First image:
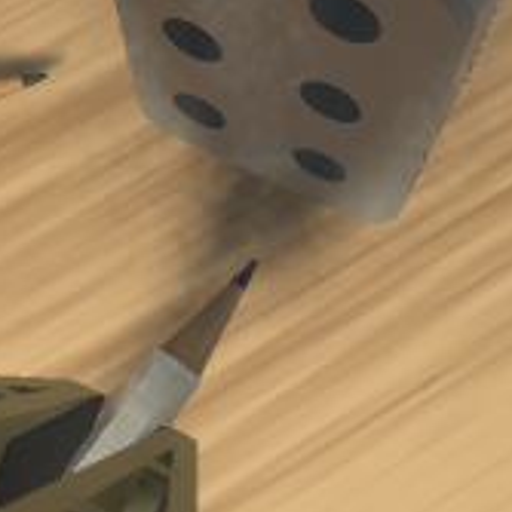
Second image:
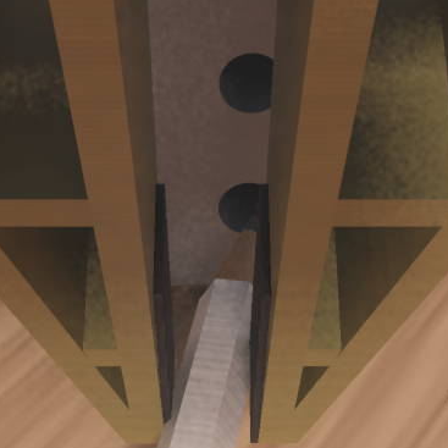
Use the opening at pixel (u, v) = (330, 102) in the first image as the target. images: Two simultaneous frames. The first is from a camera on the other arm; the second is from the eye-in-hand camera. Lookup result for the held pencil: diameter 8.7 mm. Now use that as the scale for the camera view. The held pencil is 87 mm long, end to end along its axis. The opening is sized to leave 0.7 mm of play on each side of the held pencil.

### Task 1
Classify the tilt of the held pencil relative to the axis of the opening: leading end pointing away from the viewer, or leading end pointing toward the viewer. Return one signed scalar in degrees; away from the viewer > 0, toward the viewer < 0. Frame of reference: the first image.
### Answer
-2.1
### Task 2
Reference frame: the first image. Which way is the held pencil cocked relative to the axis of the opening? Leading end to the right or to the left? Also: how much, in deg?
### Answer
Right, 9.5°
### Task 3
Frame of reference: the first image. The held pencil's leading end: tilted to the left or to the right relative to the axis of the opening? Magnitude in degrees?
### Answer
Right, 9.5°
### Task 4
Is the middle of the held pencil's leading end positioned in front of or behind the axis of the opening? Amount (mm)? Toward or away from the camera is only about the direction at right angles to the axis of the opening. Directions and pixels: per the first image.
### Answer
Behind, 8 mm
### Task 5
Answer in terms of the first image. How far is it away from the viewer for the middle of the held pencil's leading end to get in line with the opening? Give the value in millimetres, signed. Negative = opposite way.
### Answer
-8
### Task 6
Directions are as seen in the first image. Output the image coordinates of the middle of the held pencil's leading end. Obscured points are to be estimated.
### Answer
(256, 260)
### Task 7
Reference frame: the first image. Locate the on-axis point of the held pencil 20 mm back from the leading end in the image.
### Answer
(176, 368)
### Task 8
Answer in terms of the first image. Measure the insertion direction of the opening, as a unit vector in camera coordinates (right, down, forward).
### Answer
[0.44, -0.88, 0.20]
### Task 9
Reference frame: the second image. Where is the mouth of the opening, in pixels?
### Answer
(251, 83)
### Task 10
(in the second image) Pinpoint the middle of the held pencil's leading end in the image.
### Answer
(254, 217)
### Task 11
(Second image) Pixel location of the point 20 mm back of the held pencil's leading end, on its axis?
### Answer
(232, 305)
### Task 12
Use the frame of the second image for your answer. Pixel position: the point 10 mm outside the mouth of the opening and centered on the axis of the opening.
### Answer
(253, 116)
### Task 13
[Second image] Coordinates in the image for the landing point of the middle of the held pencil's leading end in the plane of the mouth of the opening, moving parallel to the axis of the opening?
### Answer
(249, 130)
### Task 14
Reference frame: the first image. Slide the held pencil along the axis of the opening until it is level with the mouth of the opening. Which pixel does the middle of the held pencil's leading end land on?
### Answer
(325, 126)
